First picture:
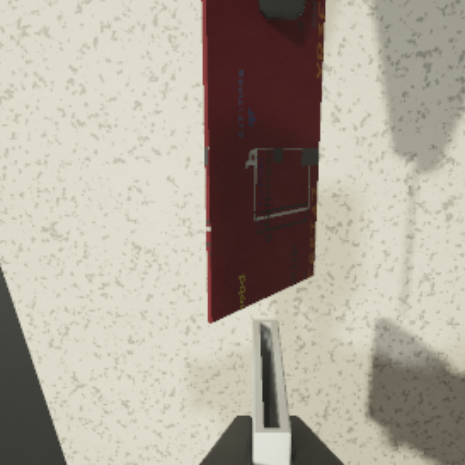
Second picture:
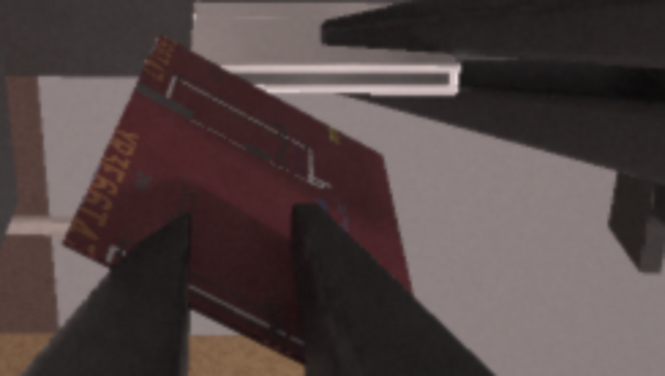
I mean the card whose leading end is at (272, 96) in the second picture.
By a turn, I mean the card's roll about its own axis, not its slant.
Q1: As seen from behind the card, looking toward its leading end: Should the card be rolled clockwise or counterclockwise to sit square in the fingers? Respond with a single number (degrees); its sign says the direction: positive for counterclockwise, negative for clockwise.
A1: 28
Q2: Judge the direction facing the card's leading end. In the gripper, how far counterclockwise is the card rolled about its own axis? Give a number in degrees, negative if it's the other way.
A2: 28
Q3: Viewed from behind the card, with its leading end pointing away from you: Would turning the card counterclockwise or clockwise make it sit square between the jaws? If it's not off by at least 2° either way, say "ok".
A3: counterclockwise
